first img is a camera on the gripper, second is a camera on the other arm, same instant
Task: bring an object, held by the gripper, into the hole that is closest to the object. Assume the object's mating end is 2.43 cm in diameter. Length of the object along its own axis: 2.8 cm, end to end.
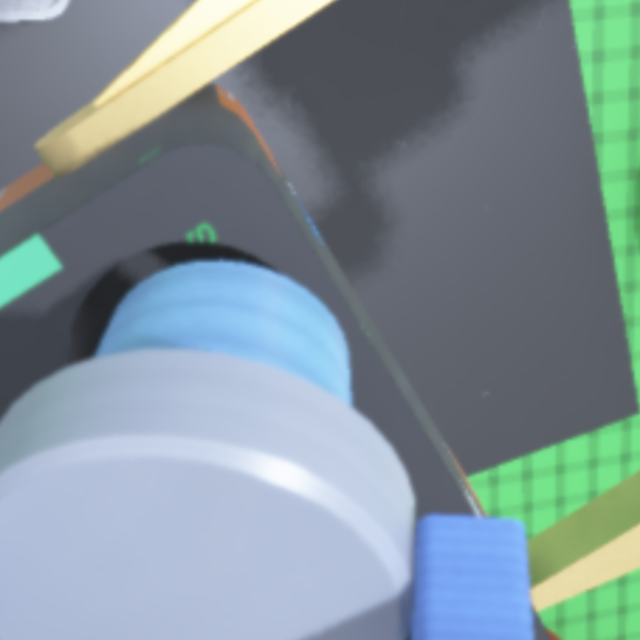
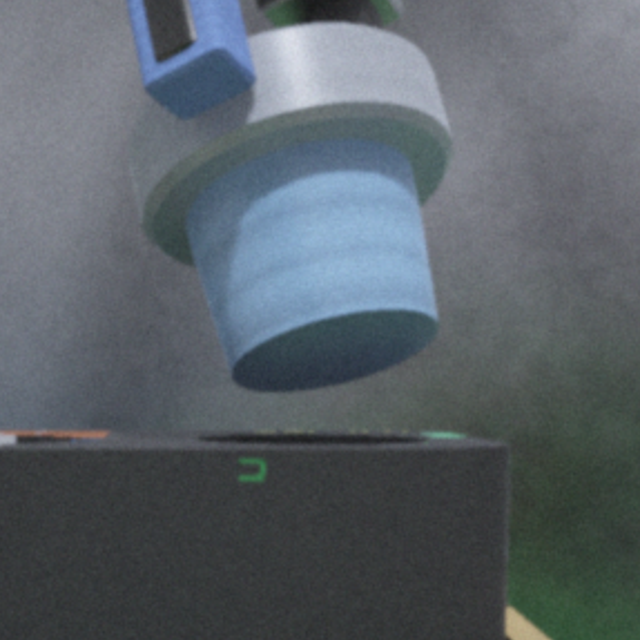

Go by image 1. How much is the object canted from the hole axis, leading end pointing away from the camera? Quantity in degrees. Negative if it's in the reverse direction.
-18
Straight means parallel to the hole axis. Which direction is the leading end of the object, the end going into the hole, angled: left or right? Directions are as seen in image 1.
right
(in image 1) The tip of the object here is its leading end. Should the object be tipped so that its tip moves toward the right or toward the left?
Its tip should move toward the left.
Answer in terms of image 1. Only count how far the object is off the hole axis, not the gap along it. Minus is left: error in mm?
3.2 mm
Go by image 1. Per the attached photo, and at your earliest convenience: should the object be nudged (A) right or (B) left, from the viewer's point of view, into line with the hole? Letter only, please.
B
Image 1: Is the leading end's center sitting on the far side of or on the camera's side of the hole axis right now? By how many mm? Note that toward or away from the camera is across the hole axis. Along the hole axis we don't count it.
camera's side, 3.6 mm
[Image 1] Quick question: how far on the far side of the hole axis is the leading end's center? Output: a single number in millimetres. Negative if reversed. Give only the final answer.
-3.6
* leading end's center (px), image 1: [227, 360]
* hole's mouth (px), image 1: [193, 363]
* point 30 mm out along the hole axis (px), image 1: [206, 513]
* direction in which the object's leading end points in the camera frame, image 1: [0.09, -0.71, 0.70]
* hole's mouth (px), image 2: [310, 439]
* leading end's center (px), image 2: [333, 354]
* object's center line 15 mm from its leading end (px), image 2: [303, 224]
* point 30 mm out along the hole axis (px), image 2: [313, 157]
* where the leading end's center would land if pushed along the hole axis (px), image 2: [332, 441]
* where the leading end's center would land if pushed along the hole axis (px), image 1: [222, 325]
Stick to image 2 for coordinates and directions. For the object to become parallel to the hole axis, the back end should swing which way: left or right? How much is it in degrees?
right, 13°
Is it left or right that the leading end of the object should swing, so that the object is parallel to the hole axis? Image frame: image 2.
left
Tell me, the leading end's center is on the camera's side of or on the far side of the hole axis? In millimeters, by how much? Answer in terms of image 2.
camera's side, 4.2 mm
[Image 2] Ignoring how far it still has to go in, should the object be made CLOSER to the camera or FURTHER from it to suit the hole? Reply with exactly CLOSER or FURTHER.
FURTHER
